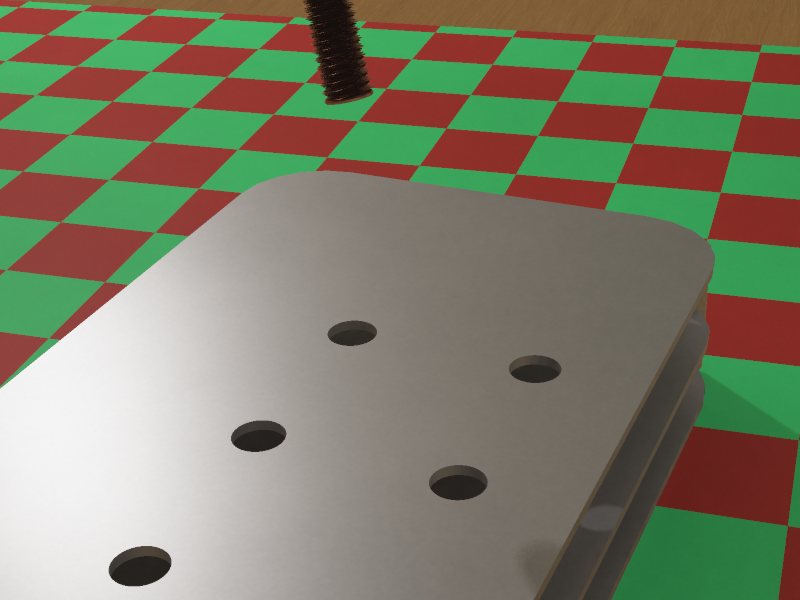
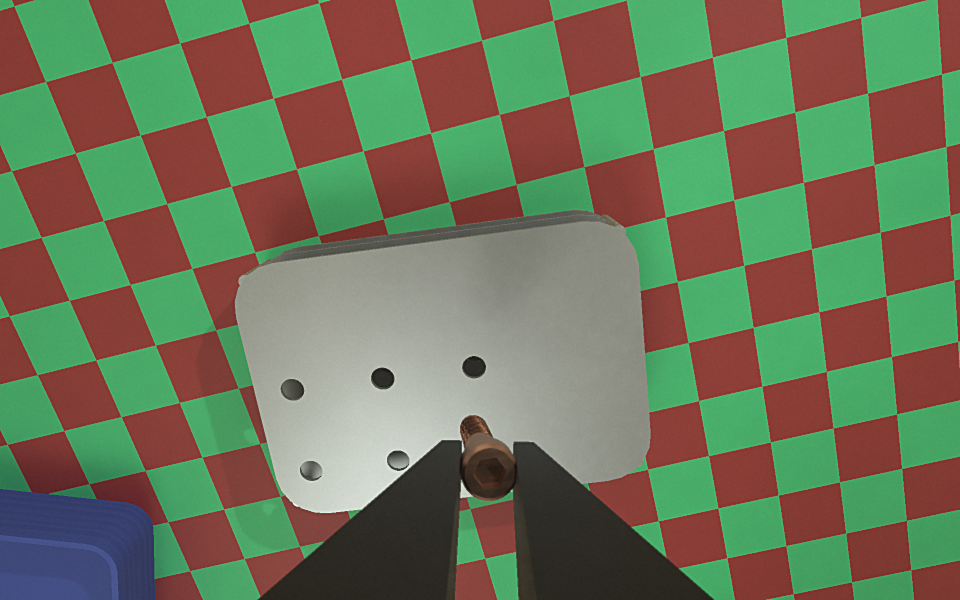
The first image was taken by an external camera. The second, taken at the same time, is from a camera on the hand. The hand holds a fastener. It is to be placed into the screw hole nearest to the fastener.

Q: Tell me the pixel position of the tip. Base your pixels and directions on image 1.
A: (349, 98)
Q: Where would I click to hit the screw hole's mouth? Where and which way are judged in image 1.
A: (352, 333)
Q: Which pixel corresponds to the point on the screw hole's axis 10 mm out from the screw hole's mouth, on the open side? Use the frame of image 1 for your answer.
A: (348, 280)
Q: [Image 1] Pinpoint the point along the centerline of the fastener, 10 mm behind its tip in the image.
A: (334, 34)
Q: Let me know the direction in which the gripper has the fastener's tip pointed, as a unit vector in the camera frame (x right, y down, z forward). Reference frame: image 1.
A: [0.21, 0.94, 0.28]
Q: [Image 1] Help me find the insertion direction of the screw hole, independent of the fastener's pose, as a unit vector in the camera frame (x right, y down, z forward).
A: [0.05, 0.87, 0.49]
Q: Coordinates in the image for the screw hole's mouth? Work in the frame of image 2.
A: (474, 367)
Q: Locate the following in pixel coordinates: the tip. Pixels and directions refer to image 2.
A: (473, 428)
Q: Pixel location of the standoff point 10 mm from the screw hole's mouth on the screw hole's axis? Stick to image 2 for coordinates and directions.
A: (473, 378)
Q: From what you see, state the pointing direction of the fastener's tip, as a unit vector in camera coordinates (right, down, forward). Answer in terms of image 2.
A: [-0.09, 0.00, 1.00]
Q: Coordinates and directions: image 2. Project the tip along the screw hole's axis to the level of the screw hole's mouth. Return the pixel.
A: (475, 372)
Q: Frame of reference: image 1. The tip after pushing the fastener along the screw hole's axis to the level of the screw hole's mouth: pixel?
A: (364, 334)
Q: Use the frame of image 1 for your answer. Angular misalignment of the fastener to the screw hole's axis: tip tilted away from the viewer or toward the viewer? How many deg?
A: Toward, 13°
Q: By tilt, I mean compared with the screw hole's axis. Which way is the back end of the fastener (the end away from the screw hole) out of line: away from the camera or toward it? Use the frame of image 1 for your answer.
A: Away from the camera
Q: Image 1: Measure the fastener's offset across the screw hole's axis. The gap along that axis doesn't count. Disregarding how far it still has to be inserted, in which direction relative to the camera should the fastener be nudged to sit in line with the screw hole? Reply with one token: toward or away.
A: away
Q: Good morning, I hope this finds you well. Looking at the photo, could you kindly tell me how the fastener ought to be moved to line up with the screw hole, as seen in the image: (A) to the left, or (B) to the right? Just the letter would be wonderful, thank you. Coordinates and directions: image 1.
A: A
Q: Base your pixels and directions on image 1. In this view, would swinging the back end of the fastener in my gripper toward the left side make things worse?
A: Yes
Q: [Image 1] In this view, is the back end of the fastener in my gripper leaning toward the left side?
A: Yes
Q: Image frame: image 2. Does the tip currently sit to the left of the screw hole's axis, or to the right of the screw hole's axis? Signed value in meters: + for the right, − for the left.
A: +0.0006
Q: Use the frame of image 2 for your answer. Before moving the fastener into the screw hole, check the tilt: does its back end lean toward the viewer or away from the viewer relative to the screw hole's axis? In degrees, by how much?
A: Toward, 15°
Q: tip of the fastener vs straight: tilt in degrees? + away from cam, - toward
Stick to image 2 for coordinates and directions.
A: +15°
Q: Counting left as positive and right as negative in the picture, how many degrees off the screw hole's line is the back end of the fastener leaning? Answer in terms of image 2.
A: -5°
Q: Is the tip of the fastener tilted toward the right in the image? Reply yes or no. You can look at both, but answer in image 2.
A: no
